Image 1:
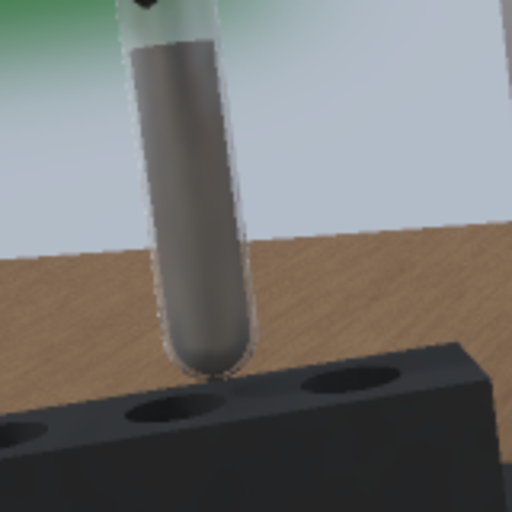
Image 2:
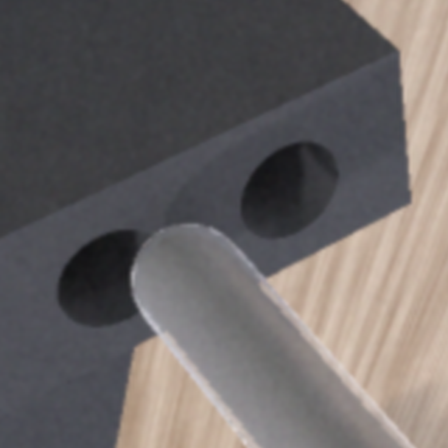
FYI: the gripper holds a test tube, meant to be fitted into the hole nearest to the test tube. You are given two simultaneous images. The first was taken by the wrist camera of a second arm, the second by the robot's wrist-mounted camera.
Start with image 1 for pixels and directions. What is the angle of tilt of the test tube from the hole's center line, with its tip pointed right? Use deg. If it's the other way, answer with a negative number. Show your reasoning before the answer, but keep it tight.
Tip at (216, 378)
50 mm back along its center line: (174, 69)
If it were straight, that would be at (168, 69)
The difference has a component of 6.0 px right
At about 6.44 px/mm, that's 6.0 / 6.44 = 0.9 mm
Its tail end leans asin(0.9 / 50) = 1° that way, so its tip points left
=> -1

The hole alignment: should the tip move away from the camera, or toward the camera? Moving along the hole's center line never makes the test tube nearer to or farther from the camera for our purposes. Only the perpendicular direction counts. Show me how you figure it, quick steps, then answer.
Image 1: tip at (216, 378), hole at (175, 407)
Image 2: tip at (163, 249), hole at (113, 279)
Let g be the gap along the axis, d the offset away from image 1's camera, and s the offset to the right in image 1
s ≈ 7.1 mm
In image 1 it looks 3.7 mm out along the axis: 0.97 g + 0.24 d = 3.7
In image 2 it looks 0.5 mm out along the axis: 0.71 g - 0.69 d + 0.15 s = 0.5
Solving: g = 2.9 mm, d = 3.8 mm
=> toward

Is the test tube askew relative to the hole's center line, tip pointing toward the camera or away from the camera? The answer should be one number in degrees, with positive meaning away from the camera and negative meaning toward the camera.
1

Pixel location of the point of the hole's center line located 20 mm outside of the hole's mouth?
(156, 286)

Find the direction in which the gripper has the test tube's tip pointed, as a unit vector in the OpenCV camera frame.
[0.11, 0.97, 0.23]

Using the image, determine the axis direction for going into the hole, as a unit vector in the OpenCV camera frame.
[0.13, 0.97, 0.21]

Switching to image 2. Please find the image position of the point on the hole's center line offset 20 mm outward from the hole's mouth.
(182, 370)

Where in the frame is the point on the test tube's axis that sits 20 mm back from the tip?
(239, 340)

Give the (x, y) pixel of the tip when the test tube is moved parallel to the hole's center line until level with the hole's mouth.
(153, 237)

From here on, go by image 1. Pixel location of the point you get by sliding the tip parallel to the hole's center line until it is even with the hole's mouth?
(218, 395)

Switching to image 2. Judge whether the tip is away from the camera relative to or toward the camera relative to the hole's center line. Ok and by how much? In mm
1.9 mm toward

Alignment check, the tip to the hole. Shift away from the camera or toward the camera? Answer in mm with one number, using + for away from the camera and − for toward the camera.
1.9
